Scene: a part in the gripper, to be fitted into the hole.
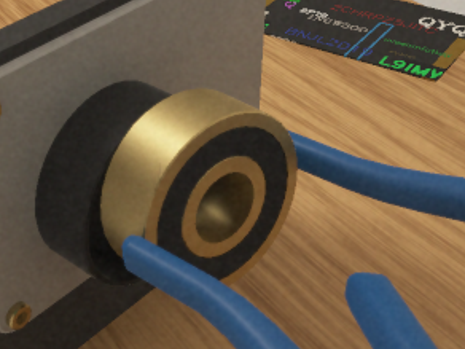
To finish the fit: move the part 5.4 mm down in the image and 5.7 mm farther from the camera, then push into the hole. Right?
Not yet. Tilt the part's tail end 3° up in the image and 10° farther from the camera, pivoting on its leading end. Then make that move, and guide it straight in.
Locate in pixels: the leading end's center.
[179, 180]
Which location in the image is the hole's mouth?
[155, 197]
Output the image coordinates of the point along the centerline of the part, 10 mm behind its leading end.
[214, 201]
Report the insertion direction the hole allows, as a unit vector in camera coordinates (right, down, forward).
[-0.69, -0.37, 0.62]
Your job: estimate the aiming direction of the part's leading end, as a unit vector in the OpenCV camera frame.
[-0.55, -0.36, 0.75]
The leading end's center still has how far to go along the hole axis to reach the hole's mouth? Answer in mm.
6.6 mm
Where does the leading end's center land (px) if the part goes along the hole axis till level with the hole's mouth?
[154, 167]
